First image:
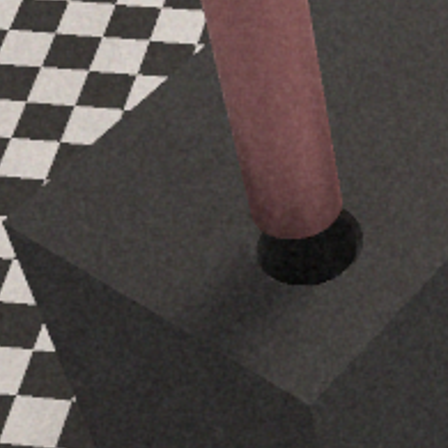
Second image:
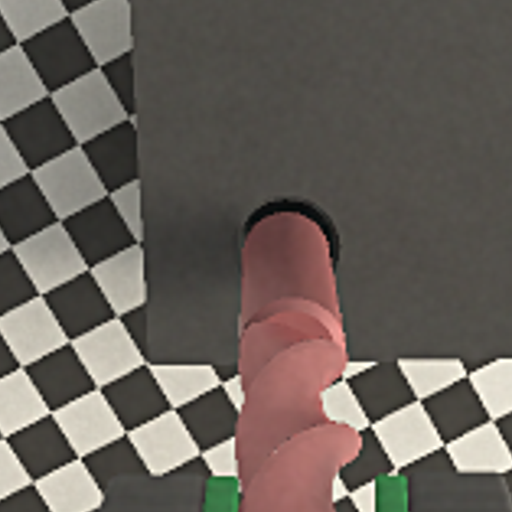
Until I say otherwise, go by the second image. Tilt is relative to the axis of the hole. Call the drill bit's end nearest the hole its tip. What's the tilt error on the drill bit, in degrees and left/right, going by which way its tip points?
2° left
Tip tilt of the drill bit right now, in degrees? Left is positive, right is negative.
+2°
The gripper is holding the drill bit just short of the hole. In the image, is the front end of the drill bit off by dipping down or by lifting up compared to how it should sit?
down
